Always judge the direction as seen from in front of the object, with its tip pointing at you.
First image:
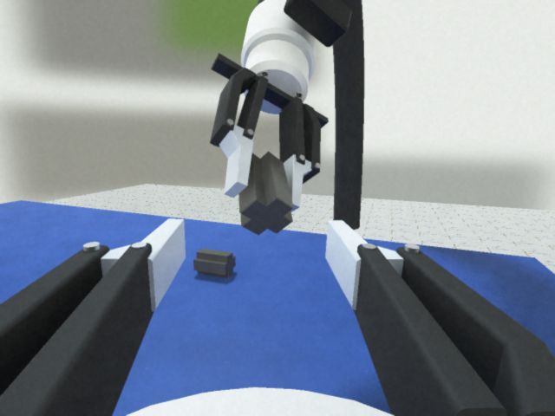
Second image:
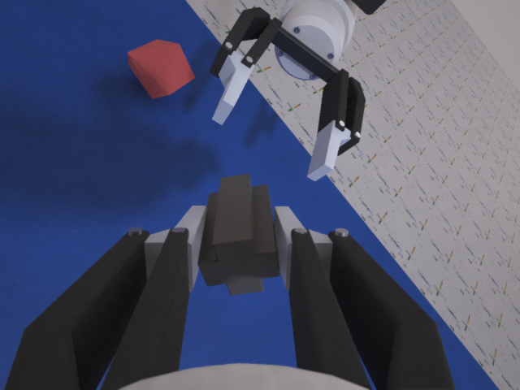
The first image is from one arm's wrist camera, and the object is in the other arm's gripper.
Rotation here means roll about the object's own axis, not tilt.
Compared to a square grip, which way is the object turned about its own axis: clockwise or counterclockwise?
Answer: Clockwise
